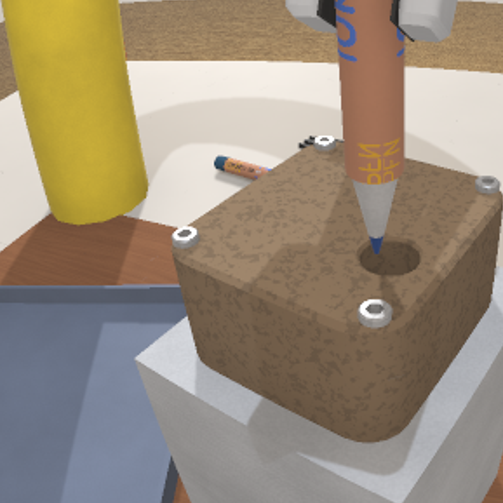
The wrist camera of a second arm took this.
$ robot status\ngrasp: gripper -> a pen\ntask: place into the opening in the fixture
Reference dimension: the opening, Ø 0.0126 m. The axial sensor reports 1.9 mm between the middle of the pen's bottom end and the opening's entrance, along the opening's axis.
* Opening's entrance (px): (390, 255)
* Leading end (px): (376, 252)
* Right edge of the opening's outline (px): (420, 255)
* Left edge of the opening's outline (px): (359, 255)
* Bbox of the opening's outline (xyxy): [359, 238, 420, 273]
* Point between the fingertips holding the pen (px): (368, 28)
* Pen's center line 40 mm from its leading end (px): (371, 67)
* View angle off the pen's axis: 49°
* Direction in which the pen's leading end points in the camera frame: [0.05, 0.79, 0.61]
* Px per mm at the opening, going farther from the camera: 2.9
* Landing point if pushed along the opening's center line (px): (376, 260)
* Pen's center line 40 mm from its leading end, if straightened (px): (373, 59)

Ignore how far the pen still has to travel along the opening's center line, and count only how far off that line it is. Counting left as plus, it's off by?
3 mm

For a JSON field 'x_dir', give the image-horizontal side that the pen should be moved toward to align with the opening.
right

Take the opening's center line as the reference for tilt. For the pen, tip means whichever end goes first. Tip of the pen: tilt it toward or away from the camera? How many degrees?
Toward, 6°

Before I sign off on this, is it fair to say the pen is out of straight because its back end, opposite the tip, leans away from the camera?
No

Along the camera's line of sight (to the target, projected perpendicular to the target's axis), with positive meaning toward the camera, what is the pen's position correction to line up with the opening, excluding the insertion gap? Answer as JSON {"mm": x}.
{"mm": -2}

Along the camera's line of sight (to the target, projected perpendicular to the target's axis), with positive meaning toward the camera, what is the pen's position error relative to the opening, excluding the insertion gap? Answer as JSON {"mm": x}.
{"mm": 2}
